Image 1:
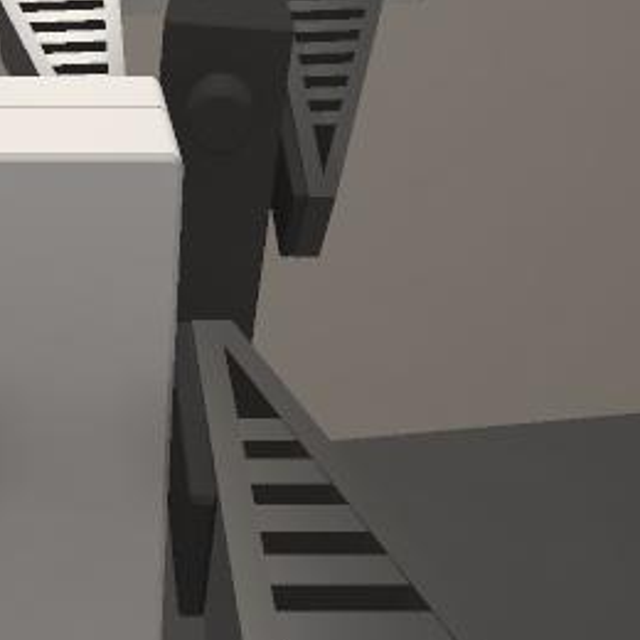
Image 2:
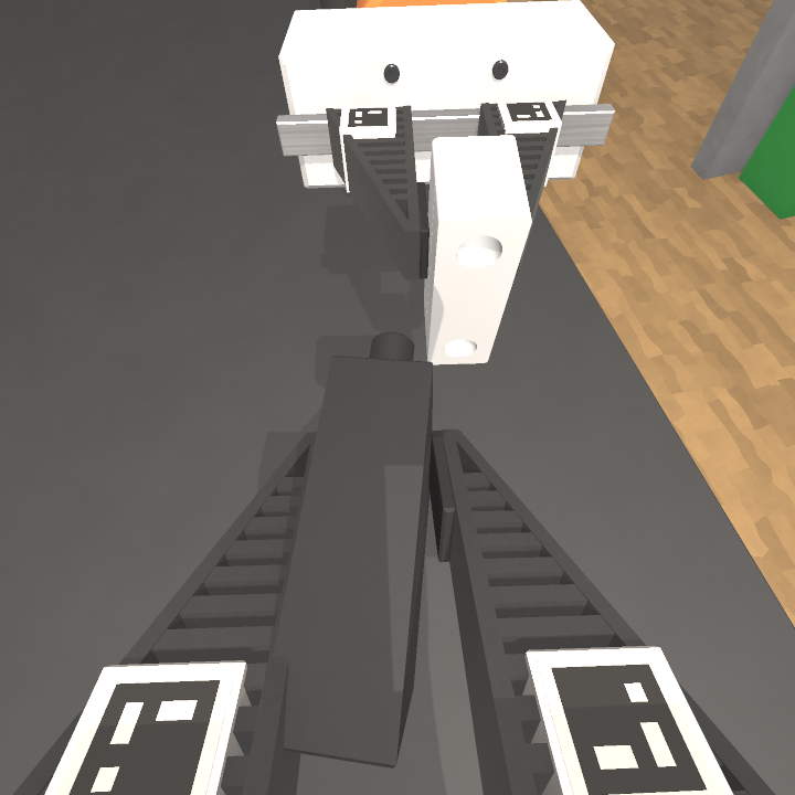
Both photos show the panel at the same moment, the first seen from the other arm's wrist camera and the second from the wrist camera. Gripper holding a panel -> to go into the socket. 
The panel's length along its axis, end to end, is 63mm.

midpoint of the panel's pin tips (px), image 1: (205, 261)
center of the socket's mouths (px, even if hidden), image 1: (73, 316)
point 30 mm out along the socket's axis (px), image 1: (73, 214)
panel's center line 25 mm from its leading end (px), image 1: (207, 193)
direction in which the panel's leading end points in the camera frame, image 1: [-0.13, 0.40, -0.91]
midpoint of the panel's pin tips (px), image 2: (399, 385)
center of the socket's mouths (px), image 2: (468, 307)
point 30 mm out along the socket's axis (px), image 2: (480, 422)
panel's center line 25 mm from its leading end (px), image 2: (386, 493)
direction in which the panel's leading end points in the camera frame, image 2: [0.11, -0.90, 0.41]
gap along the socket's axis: 19.5 mm
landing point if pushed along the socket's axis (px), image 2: (397, 315)
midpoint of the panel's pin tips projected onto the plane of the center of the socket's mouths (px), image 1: (225, 333)
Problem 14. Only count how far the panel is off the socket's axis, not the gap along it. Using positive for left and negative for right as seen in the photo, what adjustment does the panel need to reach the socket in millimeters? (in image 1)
+16.7 mm
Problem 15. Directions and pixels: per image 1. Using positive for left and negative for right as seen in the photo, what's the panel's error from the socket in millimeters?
-16.7 mm
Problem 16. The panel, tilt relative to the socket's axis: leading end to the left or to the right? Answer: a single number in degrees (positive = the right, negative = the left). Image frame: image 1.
-8
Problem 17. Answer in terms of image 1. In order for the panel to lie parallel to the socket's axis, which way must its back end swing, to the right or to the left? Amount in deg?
left, 8°
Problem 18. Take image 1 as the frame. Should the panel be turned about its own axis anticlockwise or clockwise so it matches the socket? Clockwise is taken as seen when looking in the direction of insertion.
clockwise
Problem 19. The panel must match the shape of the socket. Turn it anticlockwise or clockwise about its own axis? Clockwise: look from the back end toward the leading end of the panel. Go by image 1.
clockwise
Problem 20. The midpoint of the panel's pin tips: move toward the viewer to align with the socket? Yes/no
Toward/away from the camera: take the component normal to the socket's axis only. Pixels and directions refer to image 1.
yes
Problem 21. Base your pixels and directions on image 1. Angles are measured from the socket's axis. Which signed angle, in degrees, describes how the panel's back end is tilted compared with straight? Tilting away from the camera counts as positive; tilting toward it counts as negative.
+2°
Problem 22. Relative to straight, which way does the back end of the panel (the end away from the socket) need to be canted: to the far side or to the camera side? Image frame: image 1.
Camera side
